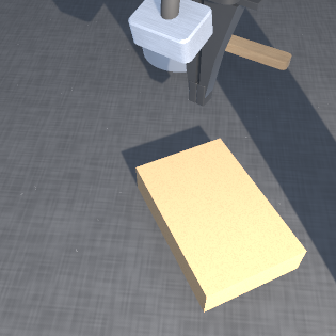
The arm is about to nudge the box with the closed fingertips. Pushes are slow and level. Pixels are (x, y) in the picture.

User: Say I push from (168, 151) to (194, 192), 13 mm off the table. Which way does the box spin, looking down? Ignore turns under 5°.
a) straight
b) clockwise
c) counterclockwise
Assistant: a

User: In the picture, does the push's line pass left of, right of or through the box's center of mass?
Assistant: Through it

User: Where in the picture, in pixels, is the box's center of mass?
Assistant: (212, 215)

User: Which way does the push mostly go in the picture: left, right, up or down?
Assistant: down
